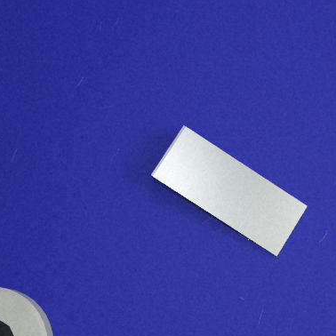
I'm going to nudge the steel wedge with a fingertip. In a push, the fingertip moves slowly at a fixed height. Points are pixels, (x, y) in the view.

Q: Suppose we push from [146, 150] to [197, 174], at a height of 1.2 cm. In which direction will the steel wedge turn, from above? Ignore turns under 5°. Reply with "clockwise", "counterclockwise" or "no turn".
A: no turn
